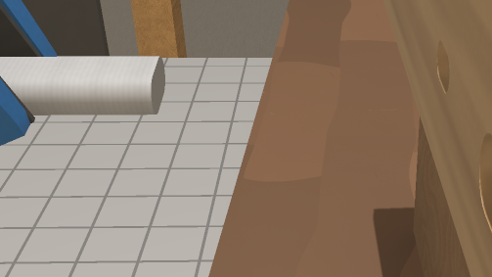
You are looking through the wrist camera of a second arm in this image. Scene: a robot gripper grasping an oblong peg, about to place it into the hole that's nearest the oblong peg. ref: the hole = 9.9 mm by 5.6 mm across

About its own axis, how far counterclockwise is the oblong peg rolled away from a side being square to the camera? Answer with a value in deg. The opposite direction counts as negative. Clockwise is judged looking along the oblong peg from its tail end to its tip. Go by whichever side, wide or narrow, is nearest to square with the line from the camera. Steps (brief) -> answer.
Across its tip, its midline runs from x=155, y=67 to x=161, y=102
Square to the camera, that would run from x=157, y=64 to x=159, y=105
So it's rolled about 30° clockwise
Answer: -30

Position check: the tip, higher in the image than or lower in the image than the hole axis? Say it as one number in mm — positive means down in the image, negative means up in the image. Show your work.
Tip at x=158, y=85, hole at x=442, y=66
Gap along the axis ≈ 37.4 mm
Pushed straight in, it lands at x=454, y=78
Its miss has a component of 11.8 px down in the image
Scale that way ≈ 7.6 px/mm
Offset = 11.8 / 7.6 = 1.6 mm
Answer: 1.6

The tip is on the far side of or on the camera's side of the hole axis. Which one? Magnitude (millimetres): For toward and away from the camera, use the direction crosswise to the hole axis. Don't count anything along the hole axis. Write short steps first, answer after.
Tip at x=158, y=85, hole at x=442, y=66
Gap along the axis ≈ 37.4 mm
Pushed straight in, it lands at x=454, y=78
Its miss has a component of 12.0 px towards the camera
Scale that way ≈ 1.4 px/mm
Offset = 12.0 / 1.4 = 8.6 mm
Answer: 8.6 mm to the camera's side

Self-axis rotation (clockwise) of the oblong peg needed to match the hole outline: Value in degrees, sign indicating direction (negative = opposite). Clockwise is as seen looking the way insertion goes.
-6

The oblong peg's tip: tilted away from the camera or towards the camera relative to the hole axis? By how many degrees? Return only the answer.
2° towards

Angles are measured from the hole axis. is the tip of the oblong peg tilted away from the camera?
no

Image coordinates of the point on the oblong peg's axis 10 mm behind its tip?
x=76, y=85

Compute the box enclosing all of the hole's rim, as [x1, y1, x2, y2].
[436, 40, 449, 93]

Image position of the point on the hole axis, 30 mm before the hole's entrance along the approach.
x=224, y=71

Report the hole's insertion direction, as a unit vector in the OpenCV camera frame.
[1.00, -0.04, 0.08]

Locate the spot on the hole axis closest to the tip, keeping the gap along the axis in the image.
x=168, y=72

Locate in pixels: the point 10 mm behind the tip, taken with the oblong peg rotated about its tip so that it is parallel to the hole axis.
x=76, y=87

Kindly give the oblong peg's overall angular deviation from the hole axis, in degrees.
2
